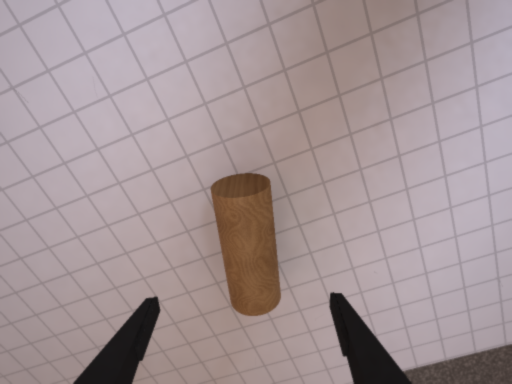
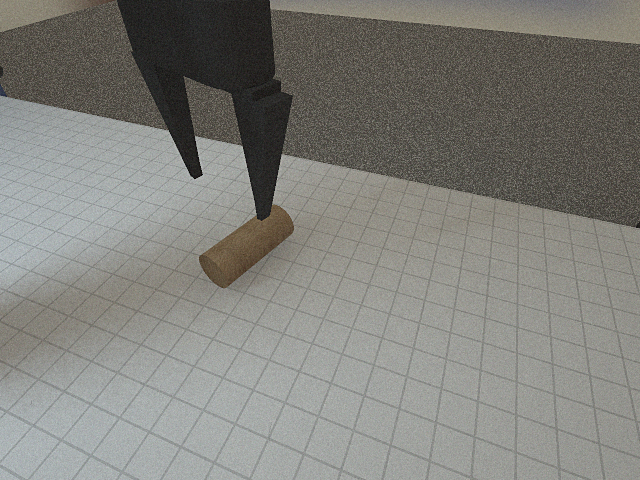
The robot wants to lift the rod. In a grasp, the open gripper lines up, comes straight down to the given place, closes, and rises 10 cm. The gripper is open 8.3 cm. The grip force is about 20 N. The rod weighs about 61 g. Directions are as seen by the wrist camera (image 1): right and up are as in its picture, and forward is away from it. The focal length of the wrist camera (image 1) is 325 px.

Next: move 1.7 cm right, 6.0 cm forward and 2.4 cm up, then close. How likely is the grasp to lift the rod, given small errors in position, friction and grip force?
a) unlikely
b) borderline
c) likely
c
